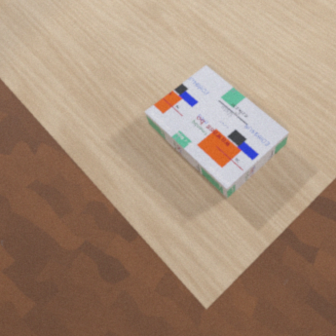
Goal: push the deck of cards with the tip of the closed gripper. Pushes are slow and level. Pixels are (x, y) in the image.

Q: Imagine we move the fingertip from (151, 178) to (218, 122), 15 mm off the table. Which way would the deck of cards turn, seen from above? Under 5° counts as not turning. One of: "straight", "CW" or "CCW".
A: straight
